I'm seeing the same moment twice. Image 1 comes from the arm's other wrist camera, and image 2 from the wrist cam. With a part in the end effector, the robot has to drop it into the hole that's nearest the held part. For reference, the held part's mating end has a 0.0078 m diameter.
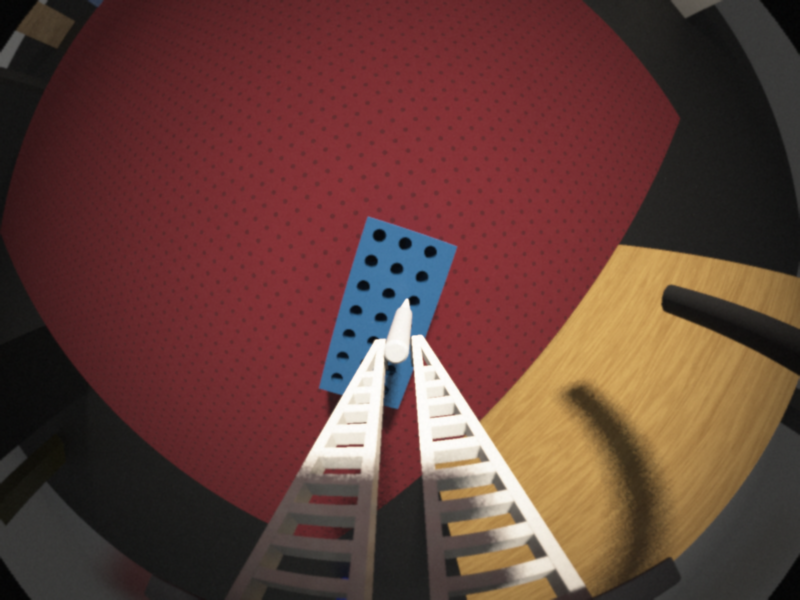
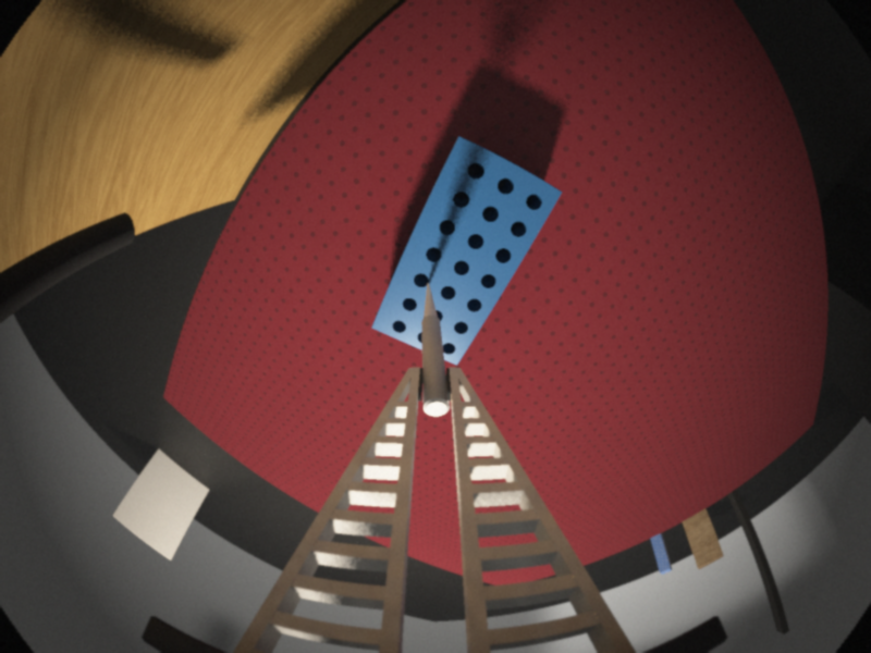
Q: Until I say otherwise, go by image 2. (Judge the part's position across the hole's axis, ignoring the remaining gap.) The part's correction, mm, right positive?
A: -5 mm

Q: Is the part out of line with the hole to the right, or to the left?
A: right

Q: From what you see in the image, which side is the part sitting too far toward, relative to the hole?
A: The right

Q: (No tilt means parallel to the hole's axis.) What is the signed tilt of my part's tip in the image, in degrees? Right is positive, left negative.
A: -8°
